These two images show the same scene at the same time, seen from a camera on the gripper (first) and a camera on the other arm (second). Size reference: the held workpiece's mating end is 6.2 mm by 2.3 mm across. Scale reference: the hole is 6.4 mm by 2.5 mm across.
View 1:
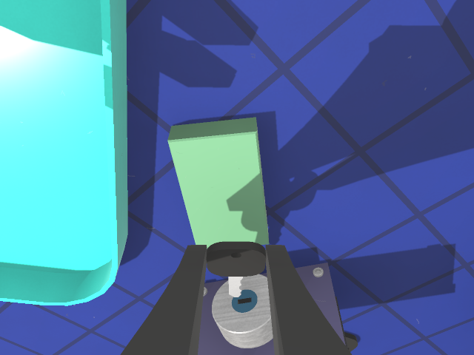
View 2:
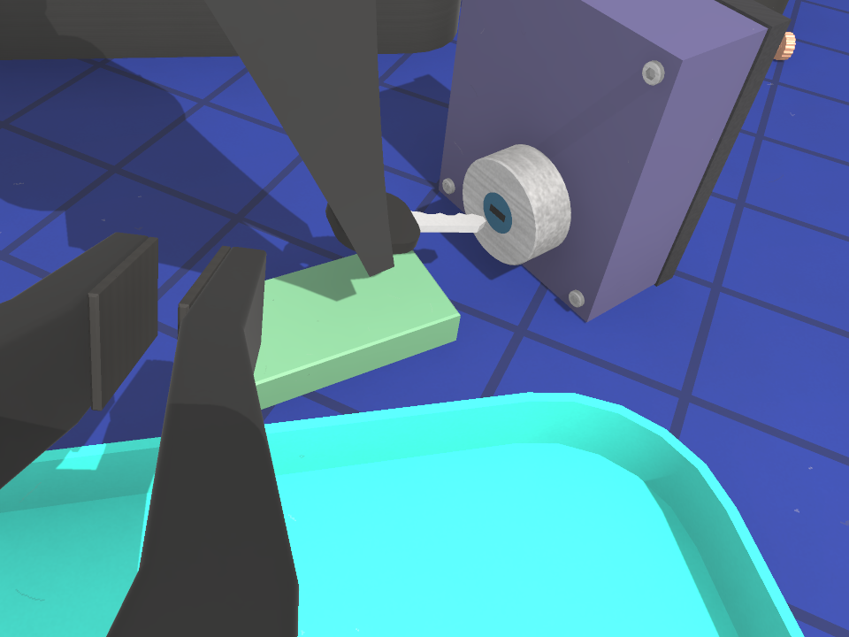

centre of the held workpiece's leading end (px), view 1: (236, 294)
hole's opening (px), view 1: (244, 300)
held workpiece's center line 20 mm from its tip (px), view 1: (236, 274)
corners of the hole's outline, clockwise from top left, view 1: (237, 299), (251, 297), (251, 302), (237, 304)
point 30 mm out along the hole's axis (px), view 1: (225, 258)
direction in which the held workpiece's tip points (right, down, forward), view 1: [0.00, 0.63, 0.78]
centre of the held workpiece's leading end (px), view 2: (483, 222)
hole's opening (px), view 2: (497, 213)
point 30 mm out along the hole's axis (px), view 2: (411, 251)
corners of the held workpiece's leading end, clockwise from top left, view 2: (483, 216), (486, 220), (483, 227), (480, 223)
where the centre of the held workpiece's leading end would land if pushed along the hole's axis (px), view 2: (502, 213)
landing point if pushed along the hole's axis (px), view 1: (240, 303)
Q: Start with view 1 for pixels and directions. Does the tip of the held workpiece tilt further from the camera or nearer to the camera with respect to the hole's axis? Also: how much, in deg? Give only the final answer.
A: 18.2 degrees further
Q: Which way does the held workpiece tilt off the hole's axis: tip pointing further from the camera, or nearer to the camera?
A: further
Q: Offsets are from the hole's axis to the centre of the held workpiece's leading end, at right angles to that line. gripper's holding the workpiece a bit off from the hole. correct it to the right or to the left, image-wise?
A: to the right
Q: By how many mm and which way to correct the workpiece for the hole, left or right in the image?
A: 2 mm right
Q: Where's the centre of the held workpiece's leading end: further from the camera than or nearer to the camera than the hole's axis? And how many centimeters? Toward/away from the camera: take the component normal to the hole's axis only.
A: 0.0 cm
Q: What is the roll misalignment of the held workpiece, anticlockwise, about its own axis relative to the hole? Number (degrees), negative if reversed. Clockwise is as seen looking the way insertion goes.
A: -1.2
